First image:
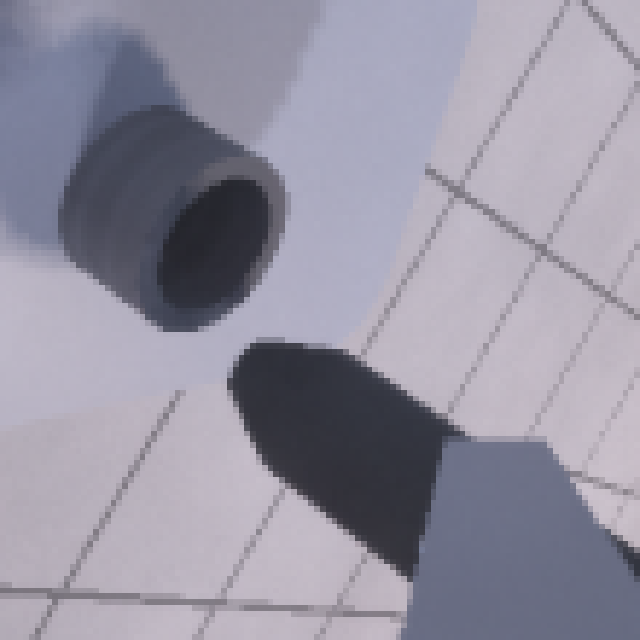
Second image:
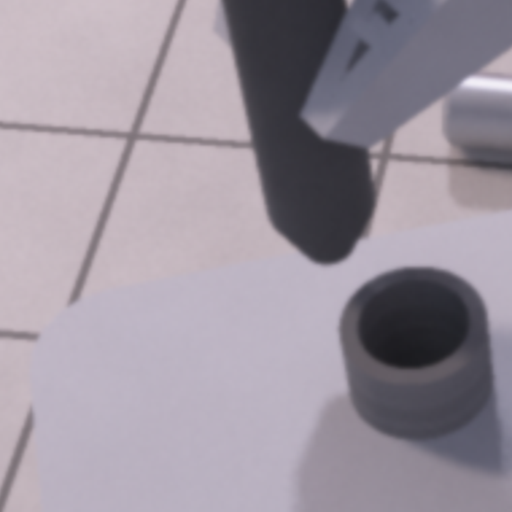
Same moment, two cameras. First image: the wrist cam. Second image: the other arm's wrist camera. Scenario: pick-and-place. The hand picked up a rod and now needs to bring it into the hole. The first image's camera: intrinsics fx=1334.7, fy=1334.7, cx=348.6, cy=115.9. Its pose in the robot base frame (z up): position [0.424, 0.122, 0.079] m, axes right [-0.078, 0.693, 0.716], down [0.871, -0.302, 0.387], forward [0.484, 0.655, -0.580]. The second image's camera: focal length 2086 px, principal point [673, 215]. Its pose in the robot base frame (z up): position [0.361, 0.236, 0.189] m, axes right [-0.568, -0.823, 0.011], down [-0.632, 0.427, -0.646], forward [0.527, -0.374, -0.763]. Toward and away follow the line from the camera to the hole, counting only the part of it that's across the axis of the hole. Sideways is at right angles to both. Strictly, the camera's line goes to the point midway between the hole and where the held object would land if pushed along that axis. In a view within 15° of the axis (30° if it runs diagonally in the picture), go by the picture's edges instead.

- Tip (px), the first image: [252, 369]
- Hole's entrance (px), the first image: [216, 245]
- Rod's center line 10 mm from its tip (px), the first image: [335, 430]
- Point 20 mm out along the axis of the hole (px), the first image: [400, 369]
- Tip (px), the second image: [328, 244]
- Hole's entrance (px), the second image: [413, 324]
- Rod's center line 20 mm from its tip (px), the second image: [306, 118]
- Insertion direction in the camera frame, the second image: [-0.01, 0.65, 0.76]
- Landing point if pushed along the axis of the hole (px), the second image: [331, 256]
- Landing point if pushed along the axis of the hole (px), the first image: [236, 357]
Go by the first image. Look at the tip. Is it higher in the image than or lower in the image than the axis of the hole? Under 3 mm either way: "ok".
Lower
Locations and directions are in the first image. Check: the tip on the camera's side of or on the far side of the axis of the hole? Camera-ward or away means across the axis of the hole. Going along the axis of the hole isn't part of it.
Far side
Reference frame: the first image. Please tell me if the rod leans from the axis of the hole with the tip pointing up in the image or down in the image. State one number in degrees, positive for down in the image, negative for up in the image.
0
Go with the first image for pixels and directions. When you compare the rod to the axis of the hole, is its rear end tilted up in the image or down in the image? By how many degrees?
0°
